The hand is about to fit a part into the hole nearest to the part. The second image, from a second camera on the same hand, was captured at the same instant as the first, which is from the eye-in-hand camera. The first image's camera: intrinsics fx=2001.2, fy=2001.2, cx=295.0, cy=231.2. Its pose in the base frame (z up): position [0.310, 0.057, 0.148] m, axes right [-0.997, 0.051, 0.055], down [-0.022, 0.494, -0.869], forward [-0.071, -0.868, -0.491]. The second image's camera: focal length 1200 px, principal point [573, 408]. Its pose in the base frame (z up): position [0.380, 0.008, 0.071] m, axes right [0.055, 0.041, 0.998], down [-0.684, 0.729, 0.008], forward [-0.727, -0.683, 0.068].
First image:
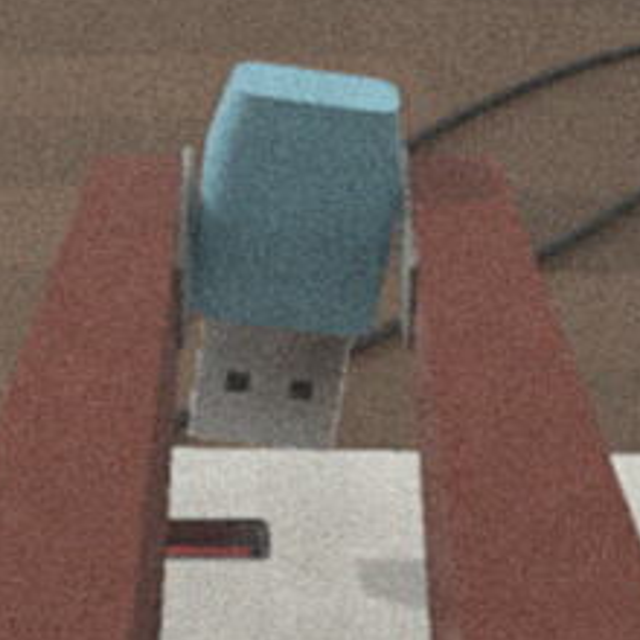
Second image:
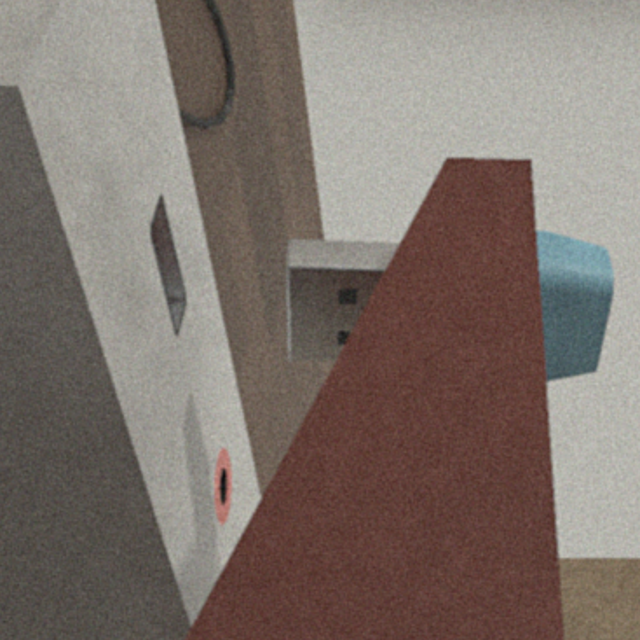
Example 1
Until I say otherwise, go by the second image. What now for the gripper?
Tilt the part's rear end 7° to the near side, pivoting on its tip. Turn it 3° counterclockwise, as seen from its rear end. Shift the part 3.0 mm toward the top of the picture and 4.6 mm to the near side. Then slide it straight in.
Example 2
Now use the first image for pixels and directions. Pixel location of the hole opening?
[192, 538]
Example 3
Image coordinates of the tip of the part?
[259, 432]
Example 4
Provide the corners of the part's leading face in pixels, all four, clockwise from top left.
[189, 410], [329, 427], [330, 455], [187, 437]
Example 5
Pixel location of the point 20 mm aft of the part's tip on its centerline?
[295, 216]
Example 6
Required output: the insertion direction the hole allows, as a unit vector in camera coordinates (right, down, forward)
[-0.05, 0.87, 0.49]
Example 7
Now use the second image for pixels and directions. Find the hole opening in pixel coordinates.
[169, 267]
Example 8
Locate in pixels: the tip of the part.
[288, 301]
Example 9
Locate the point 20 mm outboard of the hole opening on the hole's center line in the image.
[385, 270]
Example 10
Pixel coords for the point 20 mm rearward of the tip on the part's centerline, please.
[491, 307]
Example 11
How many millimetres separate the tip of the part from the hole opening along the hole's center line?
10.1 mm
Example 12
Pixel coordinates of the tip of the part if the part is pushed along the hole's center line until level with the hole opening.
[182, 299]
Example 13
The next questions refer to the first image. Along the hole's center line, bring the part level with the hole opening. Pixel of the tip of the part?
[254, 528]
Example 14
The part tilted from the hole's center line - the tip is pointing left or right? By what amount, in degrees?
5° left
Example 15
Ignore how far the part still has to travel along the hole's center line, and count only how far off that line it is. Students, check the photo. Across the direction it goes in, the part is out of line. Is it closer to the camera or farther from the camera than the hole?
Farther
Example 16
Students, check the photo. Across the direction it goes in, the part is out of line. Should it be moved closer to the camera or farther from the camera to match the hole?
Closer
